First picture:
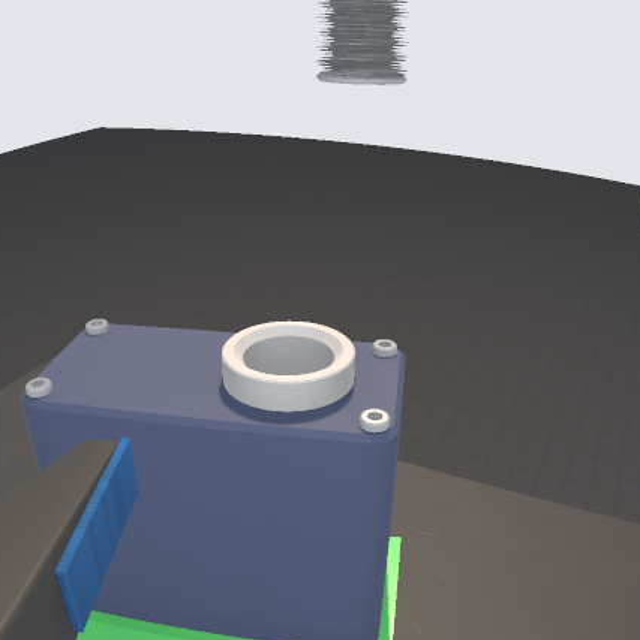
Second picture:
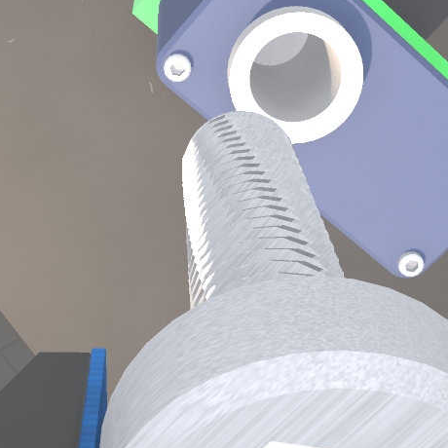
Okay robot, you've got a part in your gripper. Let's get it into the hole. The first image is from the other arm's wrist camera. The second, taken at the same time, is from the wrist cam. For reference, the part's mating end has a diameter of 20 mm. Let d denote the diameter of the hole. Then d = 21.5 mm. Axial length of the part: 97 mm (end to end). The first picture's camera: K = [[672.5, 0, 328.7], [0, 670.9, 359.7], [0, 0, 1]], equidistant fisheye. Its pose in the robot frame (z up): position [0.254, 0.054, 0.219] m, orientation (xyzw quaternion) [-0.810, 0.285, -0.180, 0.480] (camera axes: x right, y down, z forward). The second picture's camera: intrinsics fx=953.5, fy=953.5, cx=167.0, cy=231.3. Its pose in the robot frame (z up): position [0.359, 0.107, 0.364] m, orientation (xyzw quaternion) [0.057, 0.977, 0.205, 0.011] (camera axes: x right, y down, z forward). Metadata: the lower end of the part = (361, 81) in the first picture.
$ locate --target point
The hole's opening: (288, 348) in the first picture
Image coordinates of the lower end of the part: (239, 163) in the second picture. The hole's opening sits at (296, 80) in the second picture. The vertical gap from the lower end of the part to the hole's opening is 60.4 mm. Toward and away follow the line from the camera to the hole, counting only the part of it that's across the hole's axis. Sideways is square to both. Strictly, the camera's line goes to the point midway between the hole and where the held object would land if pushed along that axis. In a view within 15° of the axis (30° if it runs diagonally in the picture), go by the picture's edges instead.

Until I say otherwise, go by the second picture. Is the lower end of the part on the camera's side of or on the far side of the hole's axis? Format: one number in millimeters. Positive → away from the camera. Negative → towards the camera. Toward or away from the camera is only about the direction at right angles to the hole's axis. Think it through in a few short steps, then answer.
The second picture: tip at (239, 163), hole at (296, 80)
The first picture: tip at (361, 81), hole at (288, 348)
Let g be the gap along the axis, d the offset away from the second picture's camera, and s the offset to the right in the second picture
s ≈ -16.1 mm
In the second picture it looks 8.3 mm out along the axis: 0.28 g + 0.95 d + 0.12 s = 8.3
In the first picture it looks 57.3 mm out along the axis: 0.89 g + 0.29 d - 0.35 s = 57.3
Solving: g = 60.3 mm, d = -7.0 mm
Answer: -7.0
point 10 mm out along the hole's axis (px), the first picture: (287, 309)
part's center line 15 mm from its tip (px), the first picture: (363, 13)
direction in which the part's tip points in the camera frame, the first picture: [-0.02, 0.88, 0.48]
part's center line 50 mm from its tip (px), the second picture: (267, 297)
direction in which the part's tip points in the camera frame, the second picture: [0.00, -0.40, 0.92]
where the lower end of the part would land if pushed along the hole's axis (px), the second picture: (220, 75)
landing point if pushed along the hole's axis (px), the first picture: (353, 333)
